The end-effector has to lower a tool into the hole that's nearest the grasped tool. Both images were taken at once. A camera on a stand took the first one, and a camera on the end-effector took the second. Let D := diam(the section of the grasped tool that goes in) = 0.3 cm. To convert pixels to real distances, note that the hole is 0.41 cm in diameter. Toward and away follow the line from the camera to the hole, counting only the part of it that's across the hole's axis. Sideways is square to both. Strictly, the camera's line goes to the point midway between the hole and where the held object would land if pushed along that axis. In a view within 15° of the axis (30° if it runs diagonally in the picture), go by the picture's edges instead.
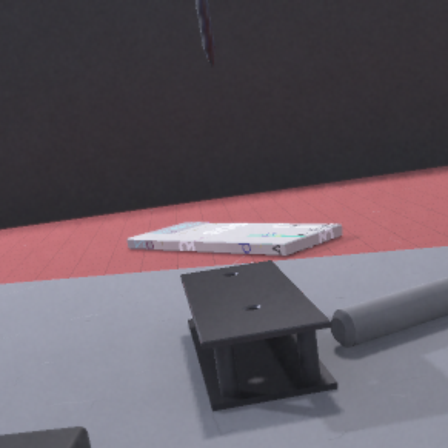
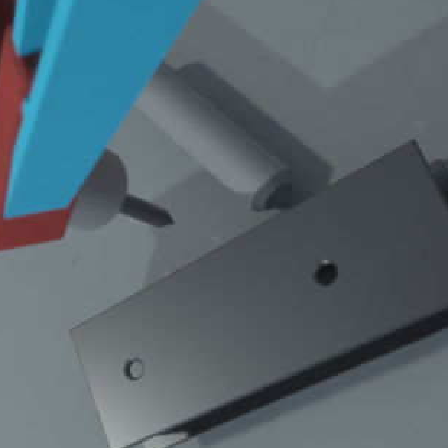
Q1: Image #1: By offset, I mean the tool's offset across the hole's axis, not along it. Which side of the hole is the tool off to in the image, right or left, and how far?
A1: Left, 1.6 mm
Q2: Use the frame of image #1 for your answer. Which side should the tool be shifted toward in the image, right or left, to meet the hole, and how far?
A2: Right, 1.6 mm
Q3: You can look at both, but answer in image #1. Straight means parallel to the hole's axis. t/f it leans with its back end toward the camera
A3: true
